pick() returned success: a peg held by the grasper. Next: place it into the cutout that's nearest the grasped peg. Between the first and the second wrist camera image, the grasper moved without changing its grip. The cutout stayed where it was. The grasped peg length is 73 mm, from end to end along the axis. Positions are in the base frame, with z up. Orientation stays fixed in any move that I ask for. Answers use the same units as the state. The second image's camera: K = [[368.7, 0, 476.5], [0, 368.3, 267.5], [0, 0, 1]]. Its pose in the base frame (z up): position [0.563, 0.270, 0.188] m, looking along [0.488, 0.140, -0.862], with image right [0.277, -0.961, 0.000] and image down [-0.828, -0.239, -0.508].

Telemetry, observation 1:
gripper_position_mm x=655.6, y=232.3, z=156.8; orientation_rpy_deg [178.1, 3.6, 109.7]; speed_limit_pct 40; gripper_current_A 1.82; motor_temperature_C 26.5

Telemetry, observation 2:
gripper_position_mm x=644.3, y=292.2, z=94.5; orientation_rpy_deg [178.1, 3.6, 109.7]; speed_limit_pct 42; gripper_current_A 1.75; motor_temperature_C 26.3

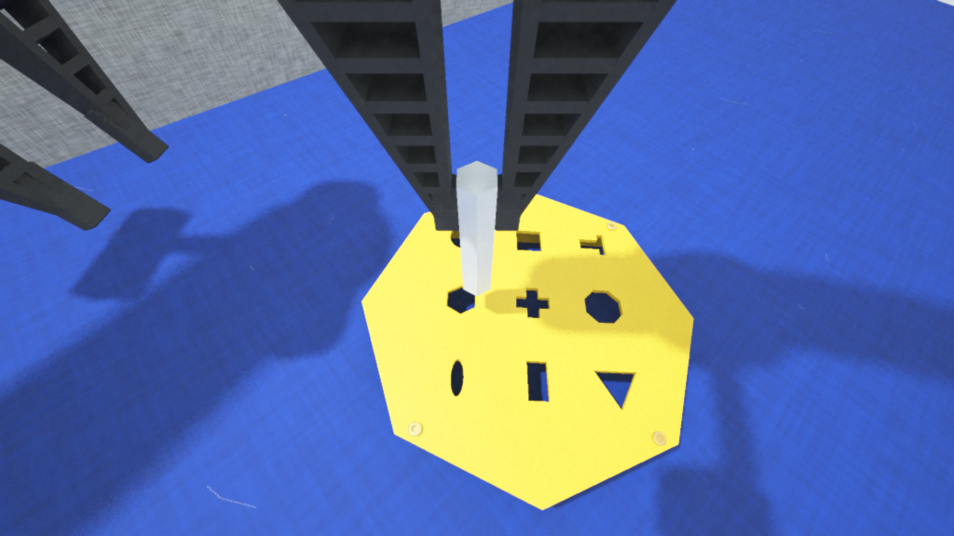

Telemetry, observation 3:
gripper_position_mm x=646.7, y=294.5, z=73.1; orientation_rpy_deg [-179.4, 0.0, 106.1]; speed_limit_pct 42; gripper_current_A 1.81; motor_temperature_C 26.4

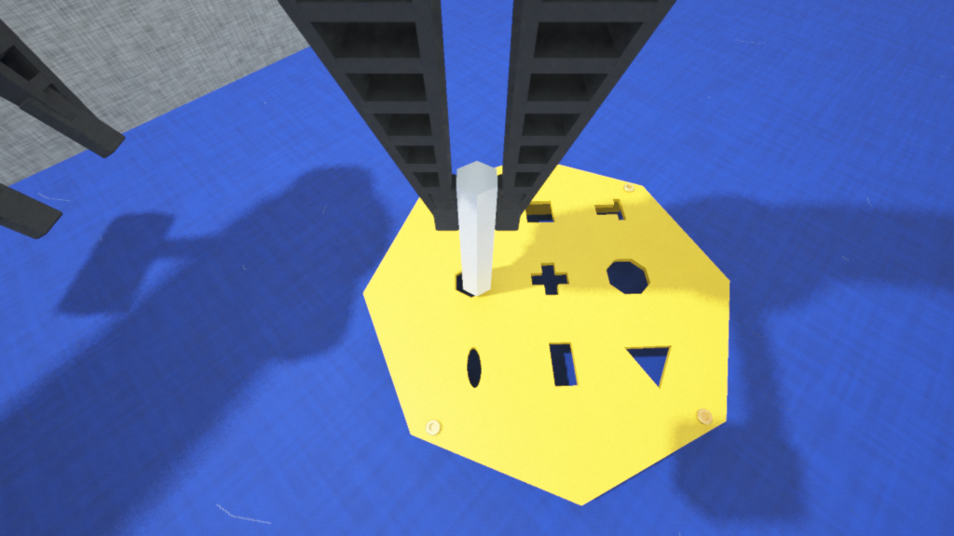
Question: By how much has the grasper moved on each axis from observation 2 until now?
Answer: x=2.4, y=2.3, z=-21.4
